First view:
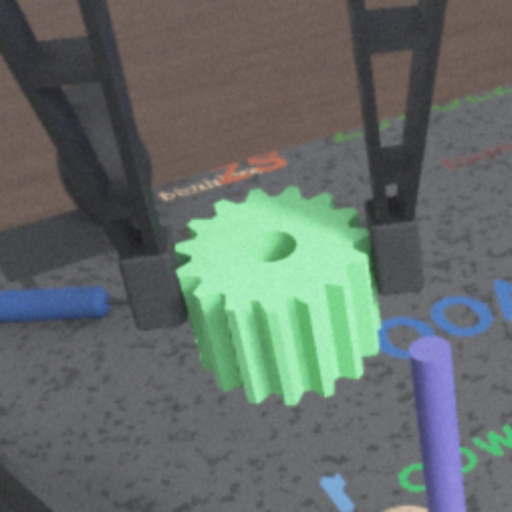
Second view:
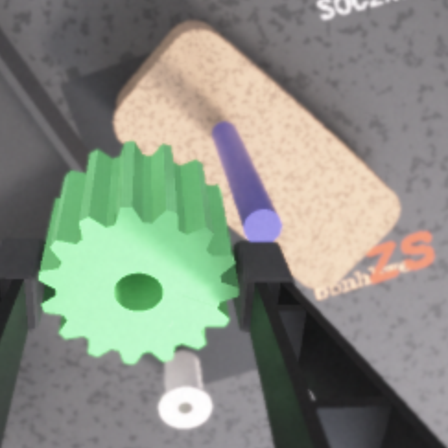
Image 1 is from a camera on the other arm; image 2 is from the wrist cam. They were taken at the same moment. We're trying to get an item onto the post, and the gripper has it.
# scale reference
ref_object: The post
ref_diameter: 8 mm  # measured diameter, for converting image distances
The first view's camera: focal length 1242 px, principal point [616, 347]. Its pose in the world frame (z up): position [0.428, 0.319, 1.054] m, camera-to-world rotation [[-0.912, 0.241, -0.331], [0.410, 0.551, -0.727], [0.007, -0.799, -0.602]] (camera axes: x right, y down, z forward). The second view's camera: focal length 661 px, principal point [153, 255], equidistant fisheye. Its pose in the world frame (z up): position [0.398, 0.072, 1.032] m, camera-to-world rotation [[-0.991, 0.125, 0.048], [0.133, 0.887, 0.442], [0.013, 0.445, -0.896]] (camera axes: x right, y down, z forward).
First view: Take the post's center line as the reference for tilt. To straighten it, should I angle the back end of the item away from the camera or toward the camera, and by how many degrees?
Away from the camera, 9 degrees

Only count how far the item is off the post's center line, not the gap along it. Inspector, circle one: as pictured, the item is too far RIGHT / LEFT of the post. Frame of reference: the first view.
Left

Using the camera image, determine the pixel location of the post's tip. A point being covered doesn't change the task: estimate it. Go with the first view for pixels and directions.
[429, 348]

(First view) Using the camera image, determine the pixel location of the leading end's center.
[291, 339]

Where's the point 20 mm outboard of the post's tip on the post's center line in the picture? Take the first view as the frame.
[420, 262]

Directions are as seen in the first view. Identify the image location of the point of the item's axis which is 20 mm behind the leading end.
[275, 260]

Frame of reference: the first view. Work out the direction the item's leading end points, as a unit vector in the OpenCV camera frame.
[-0.05, 0.70, 0.72]

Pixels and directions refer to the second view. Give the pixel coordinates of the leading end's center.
[139, 217]

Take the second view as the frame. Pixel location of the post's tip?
[262, 227]

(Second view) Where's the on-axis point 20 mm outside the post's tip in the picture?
[280, 272]

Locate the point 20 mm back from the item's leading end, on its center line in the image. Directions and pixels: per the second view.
[138, 280]

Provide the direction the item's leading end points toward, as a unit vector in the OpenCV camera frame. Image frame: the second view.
[-0.01, -0.58, 0.81]

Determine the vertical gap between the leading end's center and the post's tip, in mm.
4.5 mm

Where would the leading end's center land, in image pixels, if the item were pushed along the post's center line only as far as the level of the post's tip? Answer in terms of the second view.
[139, 208]

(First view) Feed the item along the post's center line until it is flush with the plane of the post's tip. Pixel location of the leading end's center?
[295, 358]

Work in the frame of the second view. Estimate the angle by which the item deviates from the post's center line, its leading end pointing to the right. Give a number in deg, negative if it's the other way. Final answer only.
2
